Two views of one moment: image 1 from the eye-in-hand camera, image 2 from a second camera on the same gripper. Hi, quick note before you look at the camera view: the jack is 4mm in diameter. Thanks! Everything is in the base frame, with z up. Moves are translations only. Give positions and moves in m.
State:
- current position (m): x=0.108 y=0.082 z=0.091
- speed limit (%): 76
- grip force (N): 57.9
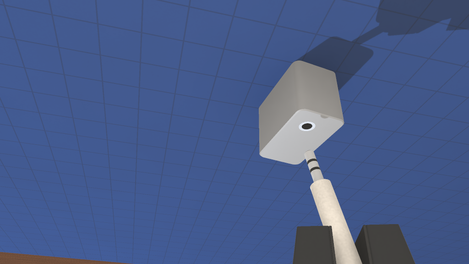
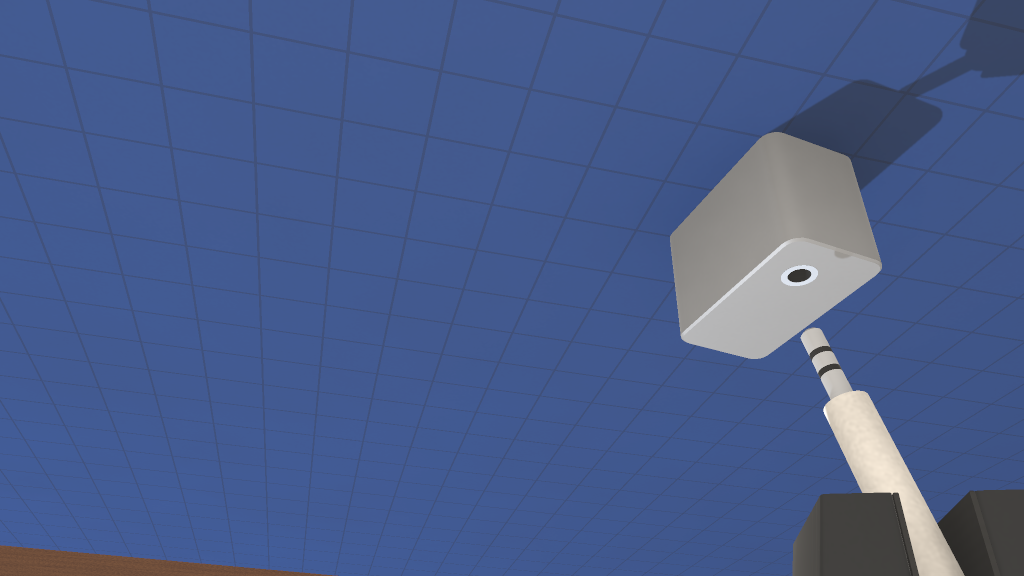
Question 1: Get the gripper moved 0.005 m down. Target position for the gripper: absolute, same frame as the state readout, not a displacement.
x=0.108 y=0.082 z=0.086
